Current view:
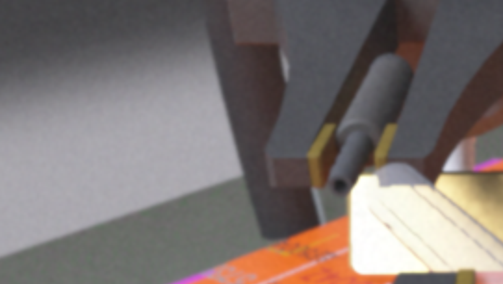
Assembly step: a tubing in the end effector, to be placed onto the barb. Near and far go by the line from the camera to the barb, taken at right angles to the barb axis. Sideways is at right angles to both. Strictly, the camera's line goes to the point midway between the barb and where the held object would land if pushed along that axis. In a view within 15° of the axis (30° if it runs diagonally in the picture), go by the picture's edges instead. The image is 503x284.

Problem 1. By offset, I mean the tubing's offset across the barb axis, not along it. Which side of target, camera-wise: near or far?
Near.
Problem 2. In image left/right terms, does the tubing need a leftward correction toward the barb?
Yes
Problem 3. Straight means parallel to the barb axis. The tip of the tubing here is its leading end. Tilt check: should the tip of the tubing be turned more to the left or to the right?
right
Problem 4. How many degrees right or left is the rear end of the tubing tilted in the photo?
27.3° right.
